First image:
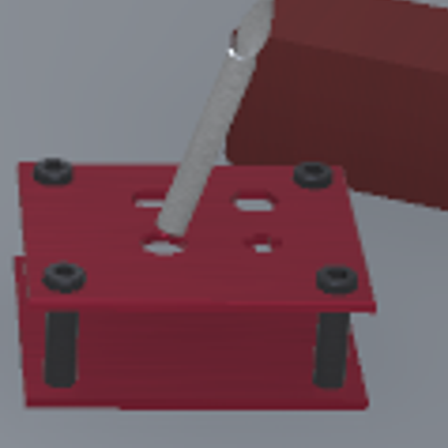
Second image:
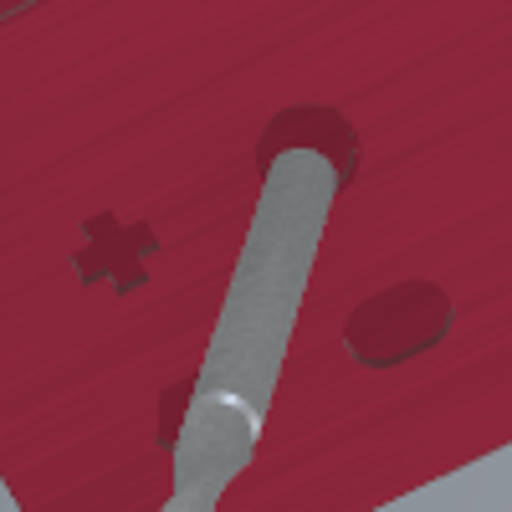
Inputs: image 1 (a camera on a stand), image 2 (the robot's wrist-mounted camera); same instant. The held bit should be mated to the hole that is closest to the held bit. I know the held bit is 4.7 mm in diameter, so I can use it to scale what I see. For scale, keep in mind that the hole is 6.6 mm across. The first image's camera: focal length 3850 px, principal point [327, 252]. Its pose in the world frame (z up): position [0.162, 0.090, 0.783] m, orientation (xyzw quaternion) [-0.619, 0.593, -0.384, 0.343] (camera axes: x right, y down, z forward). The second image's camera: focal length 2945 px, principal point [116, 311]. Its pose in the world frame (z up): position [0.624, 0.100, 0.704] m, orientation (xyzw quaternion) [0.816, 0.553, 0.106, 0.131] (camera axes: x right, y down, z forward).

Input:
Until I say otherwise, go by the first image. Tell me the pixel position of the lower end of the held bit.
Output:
[169, 230]

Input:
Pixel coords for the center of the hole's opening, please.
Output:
[163, 242]

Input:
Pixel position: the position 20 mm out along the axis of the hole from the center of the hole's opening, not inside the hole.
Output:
[169, 126]

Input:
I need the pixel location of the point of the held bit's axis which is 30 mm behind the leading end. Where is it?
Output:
[242, 57]

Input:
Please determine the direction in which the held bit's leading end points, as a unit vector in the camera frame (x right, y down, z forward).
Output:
[-0.38, 0.87, 0.30]

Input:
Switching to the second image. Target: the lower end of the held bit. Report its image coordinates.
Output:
[304, 174]

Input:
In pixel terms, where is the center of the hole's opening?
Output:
[308, 153]

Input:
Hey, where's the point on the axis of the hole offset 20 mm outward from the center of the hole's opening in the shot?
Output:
[336, 241]

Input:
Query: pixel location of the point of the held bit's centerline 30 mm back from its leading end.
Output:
[223, 422]

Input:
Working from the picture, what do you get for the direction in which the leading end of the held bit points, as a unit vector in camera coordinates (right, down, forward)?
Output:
[0.22, -0.55, 0.81]

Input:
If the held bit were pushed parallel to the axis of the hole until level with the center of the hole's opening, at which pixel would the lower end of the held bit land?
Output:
[301, 167]

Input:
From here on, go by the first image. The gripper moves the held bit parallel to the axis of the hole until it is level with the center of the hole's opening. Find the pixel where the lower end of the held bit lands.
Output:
[168, 240]

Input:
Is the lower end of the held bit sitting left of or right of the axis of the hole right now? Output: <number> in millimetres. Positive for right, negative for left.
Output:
1

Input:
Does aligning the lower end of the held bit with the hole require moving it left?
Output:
Yes

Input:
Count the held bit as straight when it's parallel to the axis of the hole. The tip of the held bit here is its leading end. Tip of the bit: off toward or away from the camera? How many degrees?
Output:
Toward, 8°

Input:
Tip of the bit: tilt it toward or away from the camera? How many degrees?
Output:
Away, 8°

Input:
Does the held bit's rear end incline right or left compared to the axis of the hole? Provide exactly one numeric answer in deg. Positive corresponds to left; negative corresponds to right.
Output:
-19

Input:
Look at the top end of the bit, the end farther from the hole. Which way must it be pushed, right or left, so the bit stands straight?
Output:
Left

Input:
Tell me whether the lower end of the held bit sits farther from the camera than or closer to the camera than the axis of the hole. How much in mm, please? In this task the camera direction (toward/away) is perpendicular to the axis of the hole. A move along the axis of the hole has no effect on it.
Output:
Farther, 1 mm

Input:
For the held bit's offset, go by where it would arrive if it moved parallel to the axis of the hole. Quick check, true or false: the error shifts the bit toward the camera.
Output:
False

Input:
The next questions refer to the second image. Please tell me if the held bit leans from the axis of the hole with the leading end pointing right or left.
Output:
Right

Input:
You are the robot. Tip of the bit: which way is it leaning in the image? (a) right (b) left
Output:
a
